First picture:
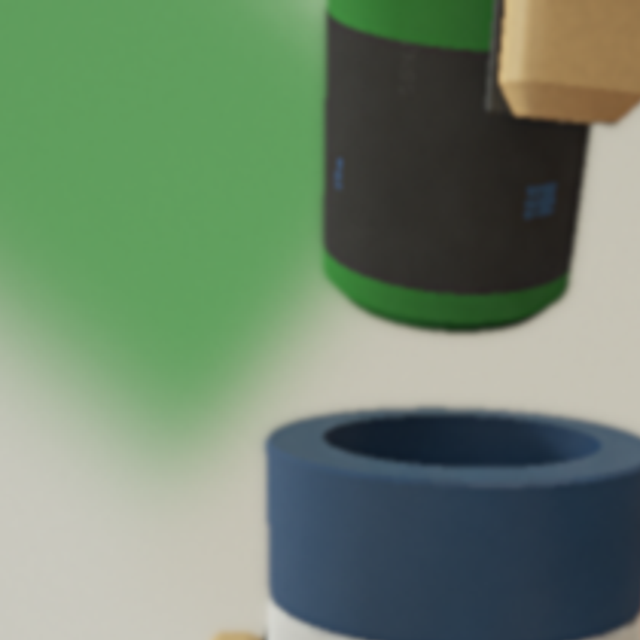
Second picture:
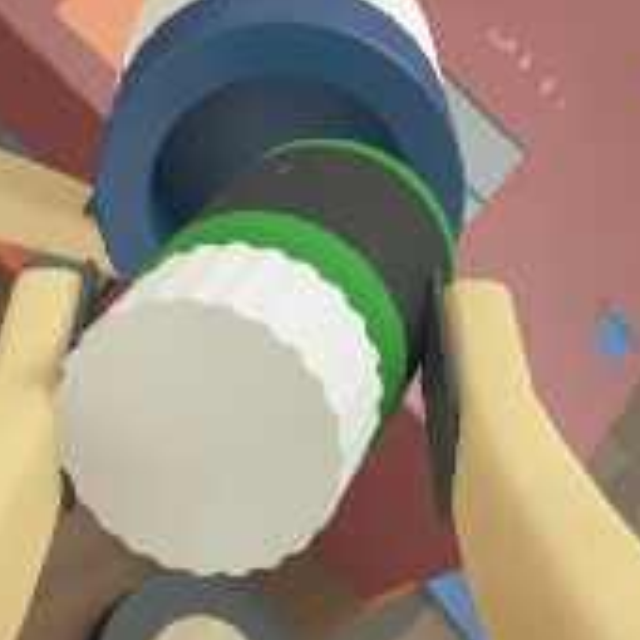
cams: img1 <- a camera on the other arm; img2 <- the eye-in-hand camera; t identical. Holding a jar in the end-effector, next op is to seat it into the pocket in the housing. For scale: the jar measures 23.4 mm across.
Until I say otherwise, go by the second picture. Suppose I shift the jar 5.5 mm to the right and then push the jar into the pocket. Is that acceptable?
No. That move goes the wrong way. Tilt the jar's rear end 16 deg to the right and 5 deg away from the viewer, pivoting on its leading end. Shift the jar 5.5 mm to the left. Then push it straight in.
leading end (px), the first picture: (445, 293)
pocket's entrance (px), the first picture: (462, 438)
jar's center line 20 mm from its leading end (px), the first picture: (462, 64)
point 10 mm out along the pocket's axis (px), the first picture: (465, 329)
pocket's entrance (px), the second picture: (279, 201)
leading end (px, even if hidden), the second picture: (337, 254)
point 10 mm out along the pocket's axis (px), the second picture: (279, 241)
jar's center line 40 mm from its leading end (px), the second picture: (202, 432)
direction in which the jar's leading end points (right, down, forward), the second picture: [0.29, -0.41, 0.87]
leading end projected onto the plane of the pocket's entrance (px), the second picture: (334, 203)
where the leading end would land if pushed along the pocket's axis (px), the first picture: (441, 428)

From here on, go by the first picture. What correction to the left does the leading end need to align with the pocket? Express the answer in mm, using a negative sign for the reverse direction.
-2.1

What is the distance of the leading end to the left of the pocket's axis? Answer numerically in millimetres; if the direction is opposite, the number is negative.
2.1

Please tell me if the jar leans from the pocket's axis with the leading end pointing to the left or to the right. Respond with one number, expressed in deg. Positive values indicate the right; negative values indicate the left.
-3
